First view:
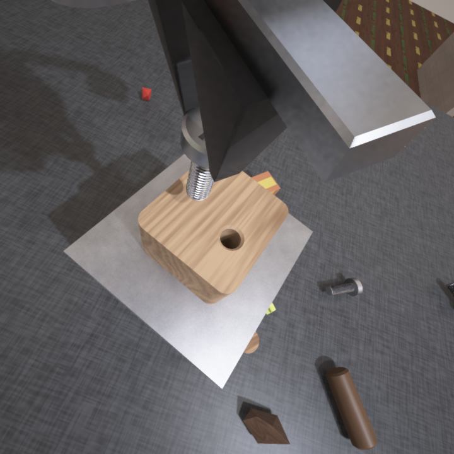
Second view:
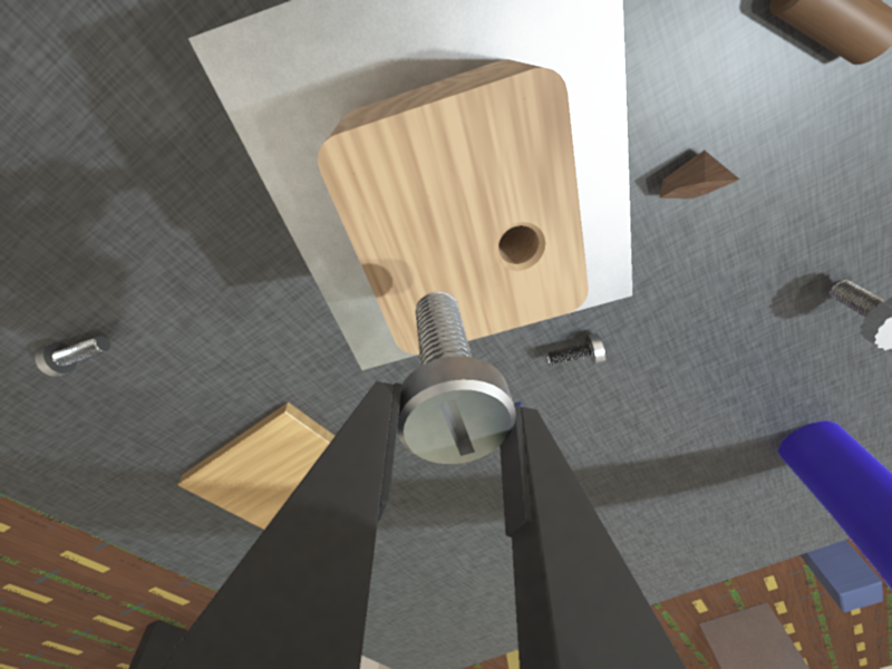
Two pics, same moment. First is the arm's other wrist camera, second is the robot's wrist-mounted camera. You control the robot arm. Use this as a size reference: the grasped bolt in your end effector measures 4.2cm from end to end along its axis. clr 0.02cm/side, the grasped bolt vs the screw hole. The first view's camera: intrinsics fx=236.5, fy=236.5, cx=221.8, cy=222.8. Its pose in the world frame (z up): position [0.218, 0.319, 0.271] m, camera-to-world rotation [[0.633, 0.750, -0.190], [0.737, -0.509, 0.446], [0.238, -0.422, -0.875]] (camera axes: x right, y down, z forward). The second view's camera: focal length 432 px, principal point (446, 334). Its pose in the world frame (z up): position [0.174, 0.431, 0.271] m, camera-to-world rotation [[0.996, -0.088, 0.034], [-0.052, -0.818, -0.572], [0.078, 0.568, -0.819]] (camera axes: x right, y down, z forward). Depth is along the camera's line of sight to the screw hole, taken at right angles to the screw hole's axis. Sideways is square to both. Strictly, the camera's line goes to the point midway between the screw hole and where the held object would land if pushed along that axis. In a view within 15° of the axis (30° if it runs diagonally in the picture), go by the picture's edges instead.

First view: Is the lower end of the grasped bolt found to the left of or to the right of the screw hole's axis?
Left
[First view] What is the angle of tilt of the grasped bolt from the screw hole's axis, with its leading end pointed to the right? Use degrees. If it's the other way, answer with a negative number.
-1
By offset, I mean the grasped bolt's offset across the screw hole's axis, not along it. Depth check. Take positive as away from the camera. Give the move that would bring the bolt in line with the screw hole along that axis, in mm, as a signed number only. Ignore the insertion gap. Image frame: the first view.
-6
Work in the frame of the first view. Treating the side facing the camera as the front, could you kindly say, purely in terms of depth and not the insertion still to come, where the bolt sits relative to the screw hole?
Behind it
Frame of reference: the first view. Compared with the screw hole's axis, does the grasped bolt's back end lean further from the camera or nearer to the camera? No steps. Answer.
Nearer
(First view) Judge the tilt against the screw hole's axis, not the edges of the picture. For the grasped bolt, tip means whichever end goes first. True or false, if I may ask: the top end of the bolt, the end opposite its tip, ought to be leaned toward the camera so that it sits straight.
False
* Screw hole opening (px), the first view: (231, 237)
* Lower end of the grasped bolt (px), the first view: (197, 191)
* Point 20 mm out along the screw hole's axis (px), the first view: (242, 222)
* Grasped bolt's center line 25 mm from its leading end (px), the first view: (206, 159)
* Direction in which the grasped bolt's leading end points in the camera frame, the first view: [-0.24, 0.39, 0.89]
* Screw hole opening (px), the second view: (519, 247)
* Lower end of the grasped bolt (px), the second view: (436, 309)
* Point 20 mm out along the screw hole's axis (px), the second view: (536, 278)
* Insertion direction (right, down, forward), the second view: [-0.08, -0.57, 0.82]
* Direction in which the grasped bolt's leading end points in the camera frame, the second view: [-0.11, -0.58, 0.80]
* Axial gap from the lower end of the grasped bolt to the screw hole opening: 19 mm
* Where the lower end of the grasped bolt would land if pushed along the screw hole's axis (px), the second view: (433, 276)
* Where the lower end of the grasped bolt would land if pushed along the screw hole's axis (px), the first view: (192, 209)
